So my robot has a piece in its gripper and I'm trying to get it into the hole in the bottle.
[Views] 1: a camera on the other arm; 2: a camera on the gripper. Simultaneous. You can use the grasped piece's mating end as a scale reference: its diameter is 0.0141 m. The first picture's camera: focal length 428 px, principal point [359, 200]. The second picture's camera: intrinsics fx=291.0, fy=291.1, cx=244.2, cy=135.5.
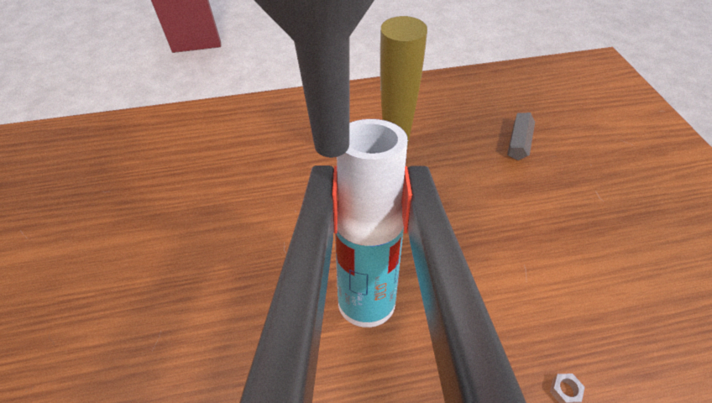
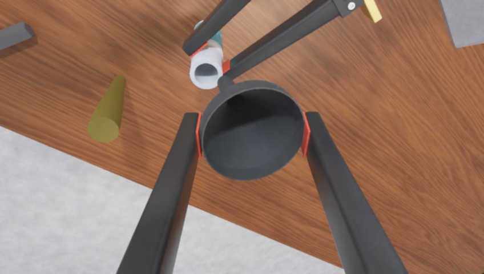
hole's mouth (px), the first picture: [371, 138]
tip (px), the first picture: [332, 144]
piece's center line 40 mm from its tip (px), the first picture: [321, 30]
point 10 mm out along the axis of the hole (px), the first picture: [372, 111]
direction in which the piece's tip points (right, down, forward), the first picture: [0.02, 0.61, 0.80]
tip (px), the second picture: [224, 82]
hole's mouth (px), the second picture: [206, 74]
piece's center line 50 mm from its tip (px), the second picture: [240, 111]
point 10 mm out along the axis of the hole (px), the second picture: [206, 80]
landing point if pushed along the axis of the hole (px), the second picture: [224, 81]
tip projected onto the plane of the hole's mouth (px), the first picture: [332, 149]
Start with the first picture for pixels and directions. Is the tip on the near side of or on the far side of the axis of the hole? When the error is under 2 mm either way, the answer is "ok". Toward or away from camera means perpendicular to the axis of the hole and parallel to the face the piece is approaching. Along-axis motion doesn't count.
near side
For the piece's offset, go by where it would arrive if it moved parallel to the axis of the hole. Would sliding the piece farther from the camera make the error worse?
No
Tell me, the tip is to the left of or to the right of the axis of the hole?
left
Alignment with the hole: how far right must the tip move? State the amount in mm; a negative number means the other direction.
+13
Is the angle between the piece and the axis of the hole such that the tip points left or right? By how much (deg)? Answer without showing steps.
right, 2 degrees
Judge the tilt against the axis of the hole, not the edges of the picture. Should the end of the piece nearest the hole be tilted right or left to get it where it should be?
left
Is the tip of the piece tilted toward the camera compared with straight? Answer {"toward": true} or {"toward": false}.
{"toward": false}
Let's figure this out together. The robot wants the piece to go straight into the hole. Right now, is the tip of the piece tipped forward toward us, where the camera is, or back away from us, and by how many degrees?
Back away from us, 11 degrees.
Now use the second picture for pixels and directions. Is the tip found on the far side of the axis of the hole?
yes
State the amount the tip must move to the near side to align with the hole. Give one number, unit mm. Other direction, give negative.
+6
